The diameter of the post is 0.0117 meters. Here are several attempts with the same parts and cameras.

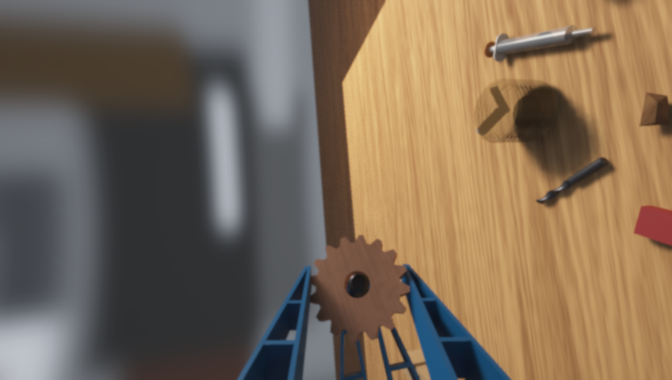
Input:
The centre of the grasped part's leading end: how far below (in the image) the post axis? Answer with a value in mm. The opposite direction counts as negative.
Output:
4

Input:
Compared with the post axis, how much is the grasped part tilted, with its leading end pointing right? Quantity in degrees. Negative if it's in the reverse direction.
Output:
9

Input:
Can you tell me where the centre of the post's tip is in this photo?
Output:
(358, 281)

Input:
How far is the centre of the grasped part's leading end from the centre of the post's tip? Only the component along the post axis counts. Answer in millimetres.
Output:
Hard to tell from nearly end-on: probably 0 to 18 mm. A look from the side would help.

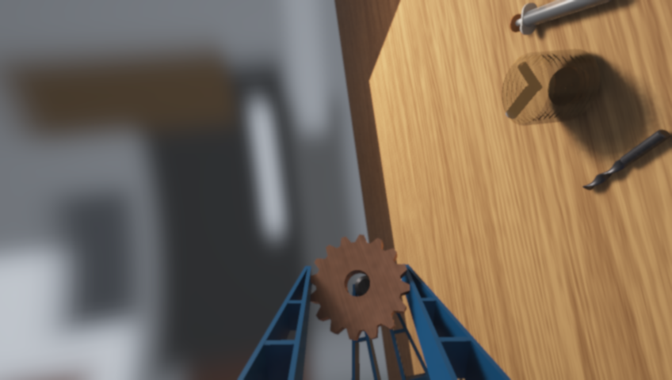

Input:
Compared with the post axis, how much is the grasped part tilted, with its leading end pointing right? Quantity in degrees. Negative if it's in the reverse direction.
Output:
1

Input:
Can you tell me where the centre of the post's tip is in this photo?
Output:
(365, 286)

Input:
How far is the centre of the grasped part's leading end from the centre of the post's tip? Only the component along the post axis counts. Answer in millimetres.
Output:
Hard to tell from nearly end-on: probably 0 to 8 mm. A look from the side would help.

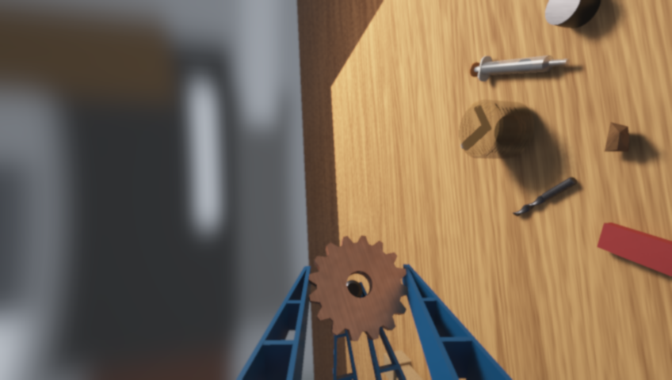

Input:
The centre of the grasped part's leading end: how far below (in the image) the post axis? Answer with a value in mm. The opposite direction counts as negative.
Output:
2

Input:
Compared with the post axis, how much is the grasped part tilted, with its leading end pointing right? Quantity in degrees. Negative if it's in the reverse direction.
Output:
-5

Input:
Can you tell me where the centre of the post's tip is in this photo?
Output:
(352, 289)

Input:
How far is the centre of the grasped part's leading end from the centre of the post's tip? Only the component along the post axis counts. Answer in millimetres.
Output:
Hard to tell from nearly end-on: probably 13 to 33 mm. A look from the side would help.

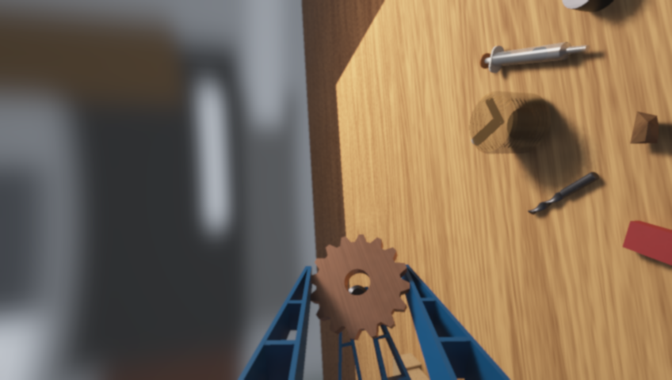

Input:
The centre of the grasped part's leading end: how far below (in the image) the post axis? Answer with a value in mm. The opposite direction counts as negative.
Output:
-3

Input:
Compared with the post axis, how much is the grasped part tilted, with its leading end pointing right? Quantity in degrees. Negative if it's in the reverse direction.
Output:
13

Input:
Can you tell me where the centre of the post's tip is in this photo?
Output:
(358, 295)

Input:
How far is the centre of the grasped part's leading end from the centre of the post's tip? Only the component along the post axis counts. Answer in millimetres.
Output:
Hard to tell from nearly end-on: probably 3 to 21 mm. A look from the side would help.

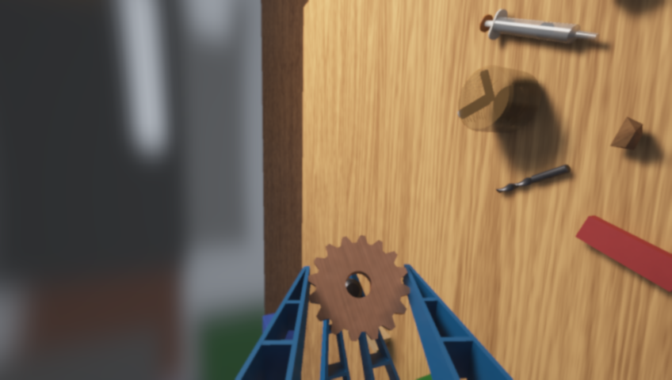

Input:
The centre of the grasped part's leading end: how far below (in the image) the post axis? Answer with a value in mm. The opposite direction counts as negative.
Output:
-3

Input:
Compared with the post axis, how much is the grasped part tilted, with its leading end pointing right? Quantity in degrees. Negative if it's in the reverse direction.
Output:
11

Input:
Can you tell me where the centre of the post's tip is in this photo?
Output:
(352, 290)

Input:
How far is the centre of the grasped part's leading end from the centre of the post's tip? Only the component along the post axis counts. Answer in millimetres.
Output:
Hard to tell from nearly end-on: probably 0 to 15 mm. A look from the side would help.

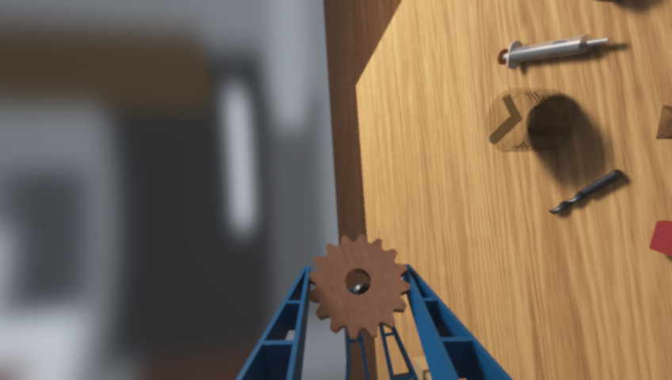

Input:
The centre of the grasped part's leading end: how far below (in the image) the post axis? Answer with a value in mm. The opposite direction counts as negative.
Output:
-1

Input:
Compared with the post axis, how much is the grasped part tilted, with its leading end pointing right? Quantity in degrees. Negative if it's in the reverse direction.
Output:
1

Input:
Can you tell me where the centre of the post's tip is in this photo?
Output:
(364, 293)

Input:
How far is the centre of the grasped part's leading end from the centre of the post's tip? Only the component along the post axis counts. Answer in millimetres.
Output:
Hard to tell from nearly end-on: probably 8 to 26 mm. A look from the side would help.

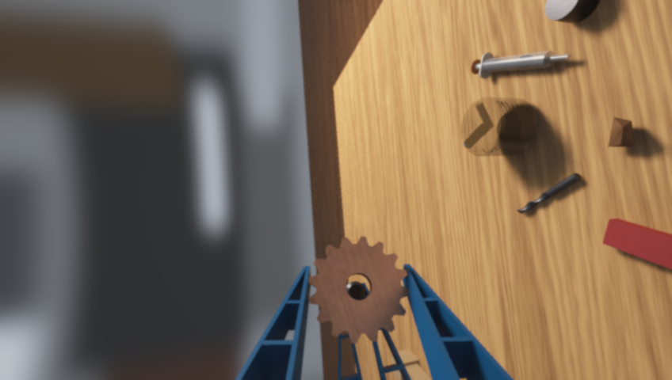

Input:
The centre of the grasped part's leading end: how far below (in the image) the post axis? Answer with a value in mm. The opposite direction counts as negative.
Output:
2

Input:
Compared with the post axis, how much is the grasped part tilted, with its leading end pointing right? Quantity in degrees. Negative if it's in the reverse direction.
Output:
-2

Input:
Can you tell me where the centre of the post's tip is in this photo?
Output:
(355, 290)

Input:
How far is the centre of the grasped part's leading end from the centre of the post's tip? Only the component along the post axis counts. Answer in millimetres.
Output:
Hard to tell from nearly end-on: probably 14 to 34 mm. A look from the side would help.

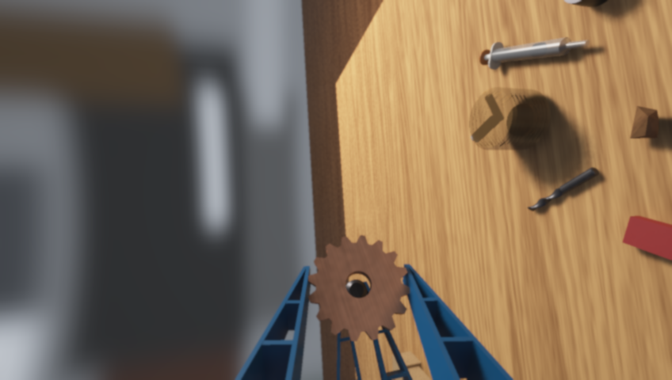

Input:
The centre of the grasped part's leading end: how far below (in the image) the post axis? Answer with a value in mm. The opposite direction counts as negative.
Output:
0

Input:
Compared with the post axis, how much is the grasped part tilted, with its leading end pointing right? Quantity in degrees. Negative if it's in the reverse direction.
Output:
0

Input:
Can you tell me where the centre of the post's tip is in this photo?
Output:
(356, 289)

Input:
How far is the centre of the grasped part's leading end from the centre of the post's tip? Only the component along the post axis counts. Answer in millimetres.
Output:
Hard to tell from nearly end-on: probably 0 to 18 mm. A look from the side would help.
